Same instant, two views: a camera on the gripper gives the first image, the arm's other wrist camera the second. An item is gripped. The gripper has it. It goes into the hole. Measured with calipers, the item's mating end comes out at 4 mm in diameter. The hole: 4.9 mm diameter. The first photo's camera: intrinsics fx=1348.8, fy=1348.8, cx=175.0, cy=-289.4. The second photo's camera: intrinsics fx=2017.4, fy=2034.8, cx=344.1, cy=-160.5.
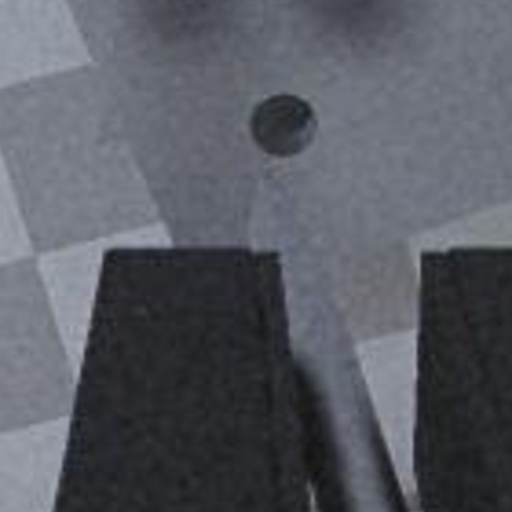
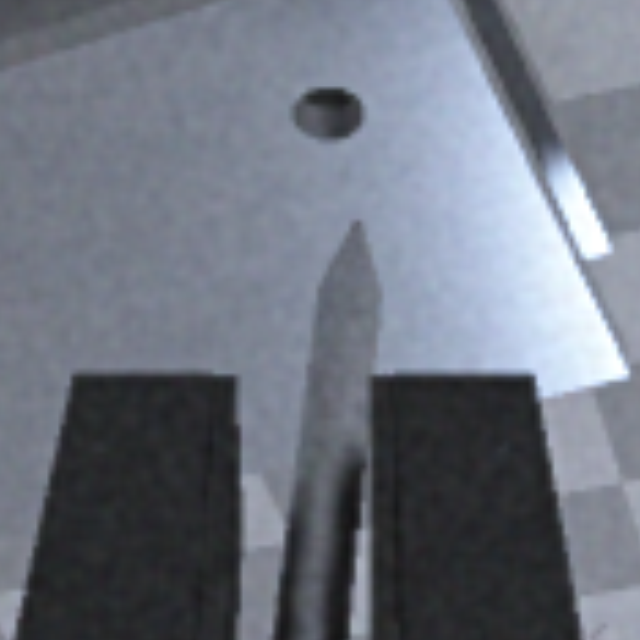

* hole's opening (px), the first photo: [283, 125]
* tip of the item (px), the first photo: [265, 178]
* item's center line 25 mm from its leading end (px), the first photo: [344, 451]
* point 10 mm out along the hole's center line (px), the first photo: [296, 197]
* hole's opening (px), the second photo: [328, 114]
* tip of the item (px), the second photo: [357, 223]
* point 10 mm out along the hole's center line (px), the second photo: [327, 222]
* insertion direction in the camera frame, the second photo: [0.00, -0.58, 0.82]
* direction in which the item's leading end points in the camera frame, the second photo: [0.09, -0.56, 0.82]
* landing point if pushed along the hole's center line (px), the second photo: [357, 124]
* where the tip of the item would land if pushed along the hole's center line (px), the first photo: [257, 113]

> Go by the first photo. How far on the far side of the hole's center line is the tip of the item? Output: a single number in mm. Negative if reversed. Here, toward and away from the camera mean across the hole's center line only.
-1

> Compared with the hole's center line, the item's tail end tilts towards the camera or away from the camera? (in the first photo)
away

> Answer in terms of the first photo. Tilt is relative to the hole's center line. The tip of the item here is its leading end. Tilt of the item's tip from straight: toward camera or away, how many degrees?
Toward, 1.9°

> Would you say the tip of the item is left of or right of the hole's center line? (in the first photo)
left

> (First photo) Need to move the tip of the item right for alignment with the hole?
yes
